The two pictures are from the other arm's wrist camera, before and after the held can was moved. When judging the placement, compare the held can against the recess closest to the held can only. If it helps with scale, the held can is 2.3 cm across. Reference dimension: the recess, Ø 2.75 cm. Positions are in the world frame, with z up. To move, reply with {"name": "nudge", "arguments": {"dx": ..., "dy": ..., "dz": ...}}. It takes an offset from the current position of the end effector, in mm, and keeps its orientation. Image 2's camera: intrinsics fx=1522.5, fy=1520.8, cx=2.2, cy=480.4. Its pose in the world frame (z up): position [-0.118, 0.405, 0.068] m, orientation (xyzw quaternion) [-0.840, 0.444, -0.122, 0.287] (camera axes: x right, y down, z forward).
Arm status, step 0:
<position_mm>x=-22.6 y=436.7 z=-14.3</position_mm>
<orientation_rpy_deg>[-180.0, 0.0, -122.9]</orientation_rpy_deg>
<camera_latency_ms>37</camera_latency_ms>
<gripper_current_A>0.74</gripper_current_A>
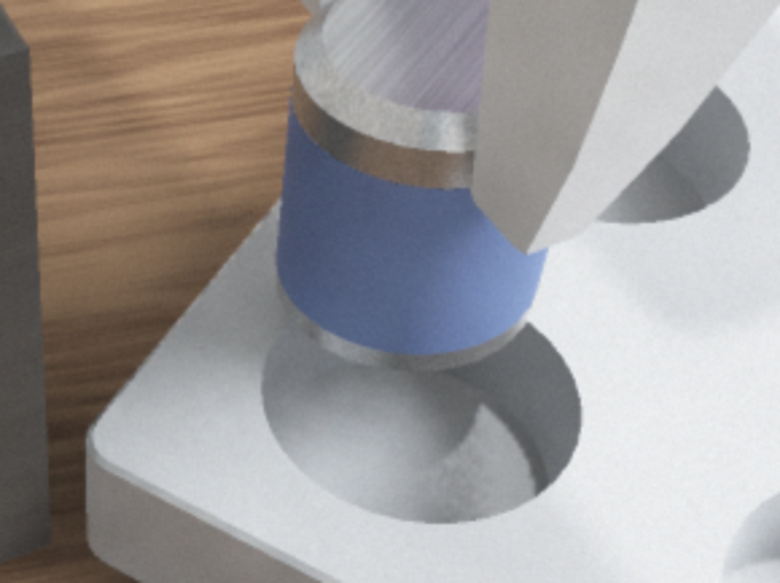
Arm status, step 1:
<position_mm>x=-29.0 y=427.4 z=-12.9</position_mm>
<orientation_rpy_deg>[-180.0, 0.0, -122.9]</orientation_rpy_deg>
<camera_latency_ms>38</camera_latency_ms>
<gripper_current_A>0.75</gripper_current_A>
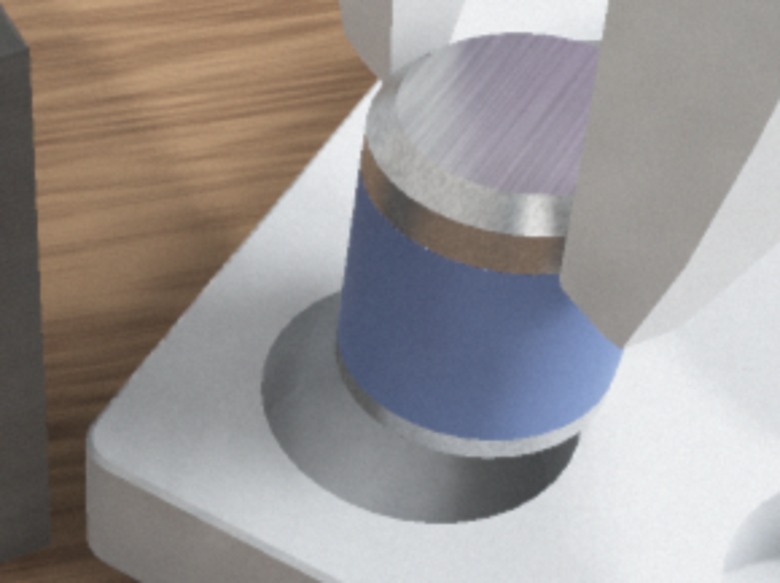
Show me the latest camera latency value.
38 ms
